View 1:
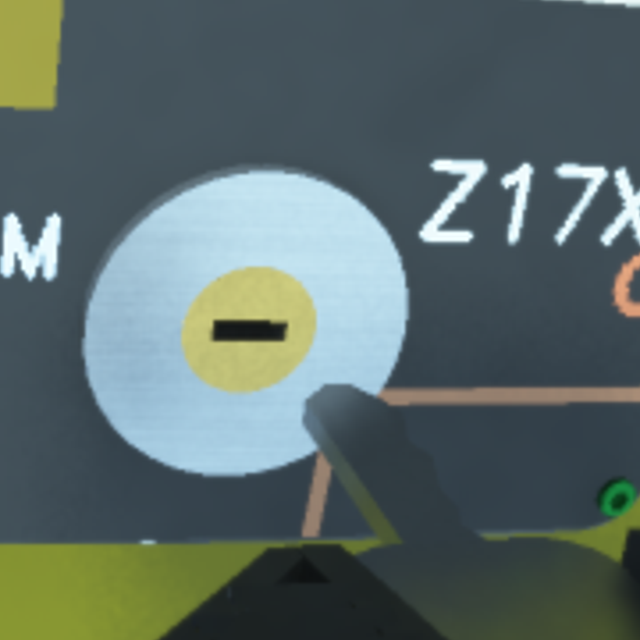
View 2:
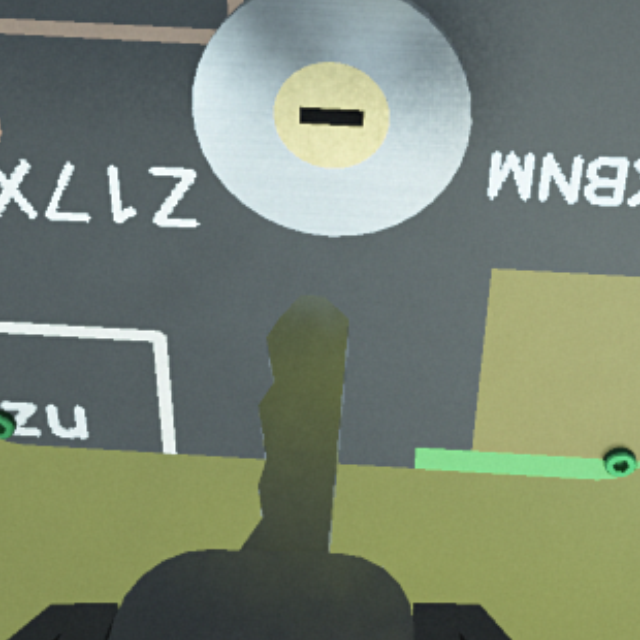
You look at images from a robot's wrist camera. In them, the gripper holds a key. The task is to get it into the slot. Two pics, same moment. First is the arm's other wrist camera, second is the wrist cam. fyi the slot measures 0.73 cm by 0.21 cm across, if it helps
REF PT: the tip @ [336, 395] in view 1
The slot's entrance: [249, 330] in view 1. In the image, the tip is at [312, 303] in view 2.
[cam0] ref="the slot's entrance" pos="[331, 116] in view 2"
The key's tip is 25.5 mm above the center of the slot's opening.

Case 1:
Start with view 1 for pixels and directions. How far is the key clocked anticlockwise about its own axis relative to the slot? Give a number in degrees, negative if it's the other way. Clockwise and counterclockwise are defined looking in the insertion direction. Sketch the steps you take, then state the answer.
Across its tip, its midline runs from [323, 395] to [349, 395]
Matched to the slot, that would run from [323, 395] to [348, 395]
So it's rolled about 2° anticlockwise
Answer: 2

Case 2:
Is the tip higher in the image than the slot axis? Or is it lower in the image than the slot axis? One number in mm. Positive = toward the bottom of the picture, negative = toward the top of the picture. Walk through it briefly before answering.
Tip at [336, 395], slot at [249, 330]
Gap along the axis ≈ 25.5 mm
Pushed straight in, it lands at [251, 260]
Its miss has a component of 70.7 px toward the top of the picture
Scale that way ≈ 9.99 px/mm
Offset = 70.7 / 9.99 = 7.1 mm
Answer: -7.1

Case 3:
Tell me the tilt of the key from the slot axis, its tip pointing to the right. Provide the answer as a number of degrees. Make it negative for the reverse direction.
1

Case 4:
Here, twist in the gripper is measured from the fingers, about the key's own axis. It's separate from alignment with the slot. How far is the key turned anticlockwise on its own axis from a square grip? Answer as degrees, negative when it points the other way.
-1

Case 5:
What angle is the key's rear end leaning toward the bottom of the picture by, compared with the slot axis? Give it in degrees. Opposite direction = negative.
-6
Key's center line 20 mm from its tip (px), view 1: [424, 514]
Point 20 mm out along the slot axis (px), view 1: [310, 439]
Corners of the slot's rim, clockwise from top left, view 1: [213, 319], [288, 320], [285, 341], [210, 340]
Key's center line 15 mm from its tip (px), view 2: [294, 432]
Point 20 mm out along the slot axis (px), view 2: [310, 205]
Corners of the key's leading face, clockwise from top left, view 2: [300, 295], [323, 295], [324, 311], [301, 310]
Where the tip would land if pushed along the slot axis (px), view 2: [337, 172]
